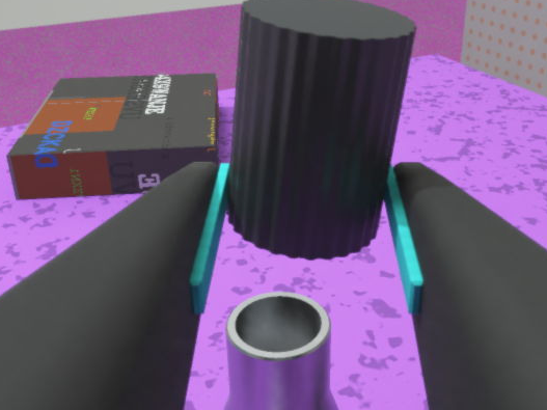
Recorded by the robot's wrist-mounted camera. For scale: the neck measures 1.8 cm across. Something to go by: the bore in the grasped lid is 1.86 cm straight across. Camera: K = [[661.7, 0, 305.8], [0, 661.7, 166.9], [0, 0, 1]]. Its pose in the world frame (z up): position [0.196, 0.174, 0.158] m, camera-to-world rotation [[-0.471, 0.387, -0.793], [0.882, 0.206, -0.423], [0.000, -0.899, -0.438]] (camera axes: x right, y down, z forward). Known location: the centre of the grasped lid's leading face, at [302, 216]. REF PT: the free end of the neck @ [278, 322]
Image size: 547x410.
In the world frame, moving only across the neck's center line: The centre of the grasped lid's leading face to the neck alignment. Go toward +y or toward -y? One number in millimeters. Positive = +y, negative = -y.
-5.7
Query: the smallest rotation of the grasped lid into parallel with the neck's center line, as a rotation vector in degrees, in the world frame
[6, 3, 0]
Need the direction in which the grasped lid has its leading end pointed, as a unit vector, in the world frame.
[0.05, -0.10, -0.99]
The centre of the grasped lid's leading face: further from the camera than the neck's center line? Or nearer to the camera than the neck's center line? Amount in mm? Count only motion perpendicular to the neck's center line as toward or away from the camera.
4.4 mm nearer
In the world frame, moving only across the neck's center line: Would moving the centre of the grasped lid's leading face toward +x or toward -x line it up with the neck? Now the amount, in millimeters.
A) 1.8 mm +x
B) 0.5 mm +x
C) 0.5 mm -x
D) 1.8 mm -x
D
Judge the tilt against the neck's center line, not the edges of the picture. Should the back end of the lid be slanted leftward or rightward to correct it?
It should be slanted leftward.
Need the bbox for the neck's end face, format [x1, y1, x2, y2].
[225, 290, 331, 359]
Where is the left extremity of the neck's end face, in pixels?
[225, 323]
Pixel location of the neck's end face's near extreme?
[277, 359]
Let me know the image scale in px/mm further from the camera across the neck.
3.8
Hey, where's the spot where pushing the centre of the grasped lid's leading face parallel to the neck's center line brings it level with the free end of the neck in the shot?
[303, 339]
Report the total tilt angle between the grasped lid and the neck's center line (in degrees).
6.6
